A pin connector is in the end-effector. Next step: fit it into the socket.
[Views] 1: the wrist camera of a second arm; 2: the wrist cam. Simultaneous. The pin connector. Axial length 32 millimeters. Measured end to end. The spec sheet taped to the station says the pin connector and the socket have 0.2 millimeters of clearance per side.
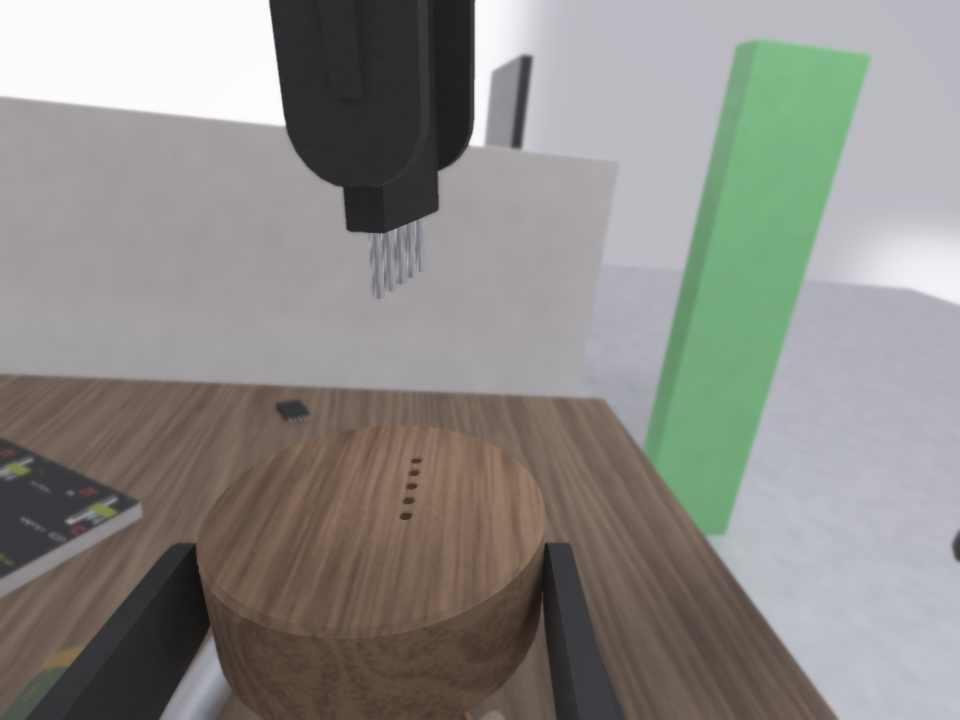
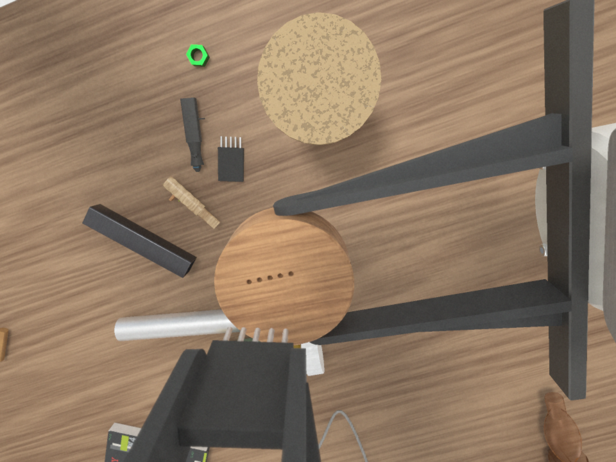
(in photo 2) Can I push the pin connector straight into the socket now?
Not yet. Turn the pin connector 14° counterclockwise, as seen from its rear end. Then guide it straight in.
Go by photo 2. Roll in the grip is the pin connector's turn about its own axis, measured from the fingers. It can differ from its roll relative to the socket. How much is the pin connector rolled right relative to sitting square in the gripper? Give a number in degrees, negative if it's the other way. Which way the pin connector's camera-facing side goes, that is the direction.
3
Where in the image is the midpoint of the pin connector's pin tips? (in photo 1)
(401, 282)
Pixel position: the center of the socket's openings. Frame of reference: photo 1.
(411, 485)
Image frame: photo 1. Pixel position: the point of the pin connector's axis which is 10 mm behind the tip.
(396, 200)
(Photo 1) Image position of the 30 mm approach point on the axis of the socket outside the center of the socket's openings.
(400, 280)
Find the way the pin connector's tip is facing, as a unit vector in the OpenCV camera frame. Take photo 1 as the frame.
[0.00, 0.93, 0.36]
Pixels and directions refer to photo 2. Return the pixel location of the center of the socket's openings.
(269, 278)
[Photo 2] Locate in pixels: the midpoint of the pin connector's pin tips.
(257, 330)
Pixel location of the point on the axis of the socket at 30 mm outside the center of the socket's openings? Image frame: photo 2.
(257, 330)
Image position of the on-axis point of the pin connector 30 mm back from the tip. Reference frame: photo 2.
(235, 427)
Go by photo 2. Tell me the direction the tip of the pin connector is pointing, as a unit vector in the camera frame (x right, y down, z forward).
[0.01, -0.32, 0.95]
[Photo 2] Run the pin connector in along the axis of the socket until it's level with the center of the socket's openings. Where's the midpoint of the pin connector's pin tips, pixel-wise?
(269, 278)
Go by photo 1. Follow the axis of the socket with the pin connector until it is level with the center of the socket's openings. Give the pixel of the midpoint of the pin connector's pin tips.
(411, 485)
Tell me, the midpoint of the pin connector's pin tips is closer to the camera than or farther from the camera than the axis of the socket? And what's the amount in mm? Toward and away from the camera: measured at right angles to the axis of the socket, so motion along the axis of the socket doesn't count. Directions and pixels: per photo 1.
0 mm
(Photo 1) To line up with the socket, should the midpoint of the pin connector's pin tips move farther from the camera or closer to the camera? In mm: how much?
0 mm
